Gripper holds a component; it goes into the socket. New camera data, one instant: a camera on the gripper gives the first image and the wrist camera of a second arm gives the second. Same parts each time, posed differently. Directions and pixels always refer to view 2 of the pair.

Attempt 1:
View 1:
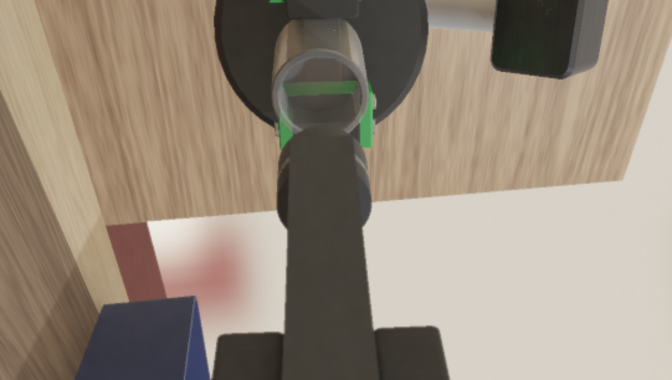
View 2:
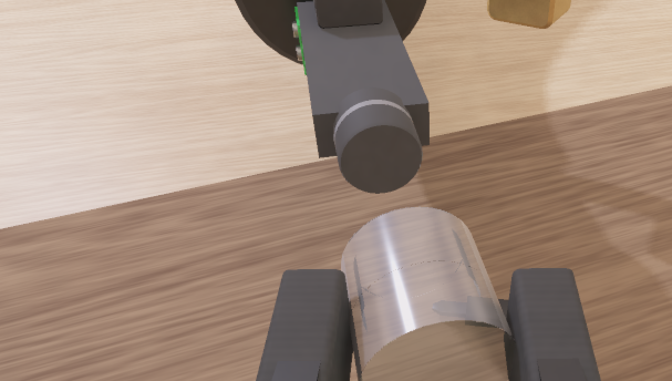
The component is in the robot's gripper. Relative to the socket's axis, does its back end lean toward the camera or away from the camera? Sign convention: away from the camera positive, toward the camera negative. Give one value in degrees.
0
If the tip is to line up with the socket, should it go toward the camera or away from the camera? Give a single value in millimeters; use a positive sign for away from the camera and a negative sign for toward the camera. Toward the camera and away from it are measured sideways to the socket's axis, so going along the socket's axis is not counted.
0.0
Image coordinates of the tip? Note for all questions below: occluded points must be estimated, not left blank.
(381, 160)
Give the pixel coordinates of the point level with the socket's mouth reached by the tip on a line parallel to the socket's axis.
(408, 258)
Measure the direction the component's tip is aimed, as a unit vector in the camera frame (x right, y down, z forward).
[0.23, 0.66, -0.71]
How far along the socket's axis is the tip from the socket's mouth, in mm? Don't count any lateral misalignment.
29.5 mm

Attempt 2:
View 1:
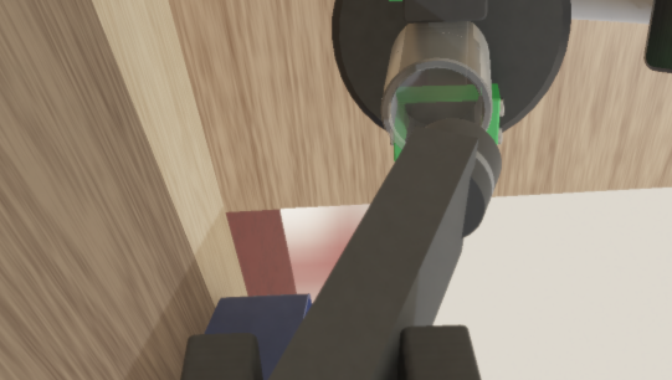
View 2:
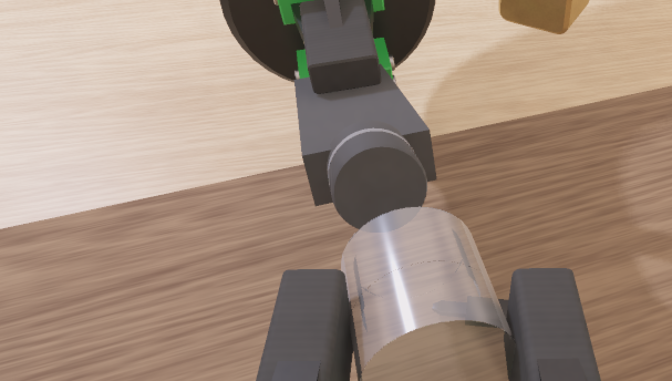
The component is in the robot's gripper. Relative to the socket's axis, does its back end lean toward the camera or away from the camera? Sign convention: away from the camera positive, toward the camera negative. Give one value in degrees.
14
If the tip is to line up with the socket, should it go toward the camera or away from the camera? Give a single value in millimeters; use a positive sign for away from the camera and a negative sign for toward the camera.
4.8
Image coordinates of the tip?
(381, 191)
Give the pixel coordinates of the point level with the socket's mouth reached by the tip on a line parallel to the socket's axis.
(393, 241)
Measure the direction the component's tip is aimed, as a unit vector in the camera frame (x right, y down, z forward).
[0.24, 0.46, -0.85]
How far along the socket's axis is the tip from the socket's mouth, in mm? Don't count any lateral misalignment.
13.6 mm

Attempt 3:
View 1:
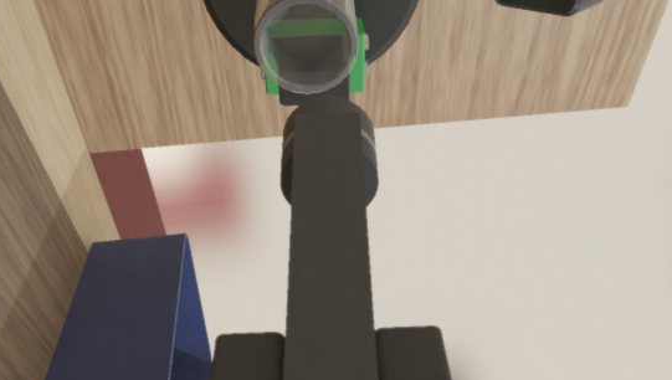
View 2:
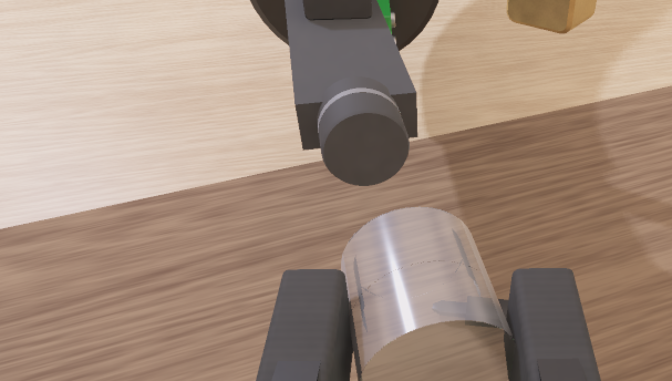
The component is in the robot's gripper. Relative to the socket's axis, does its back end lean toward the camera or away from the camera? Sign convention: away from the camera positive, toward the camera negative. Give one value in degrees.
1
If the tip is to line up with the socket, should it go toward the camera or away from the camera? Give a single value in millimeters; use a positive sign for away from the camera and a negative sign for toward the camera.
4.5
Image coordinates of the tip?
(366, 151)
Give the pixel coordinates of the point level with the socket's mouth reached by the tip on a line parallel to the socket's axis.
(389, 243)
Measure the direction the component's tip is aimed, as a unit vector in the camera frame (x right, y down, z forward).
[0.23, 0.65, -0.73]
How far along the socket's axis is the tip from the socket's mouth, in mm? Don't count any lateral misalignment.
27.6 mm
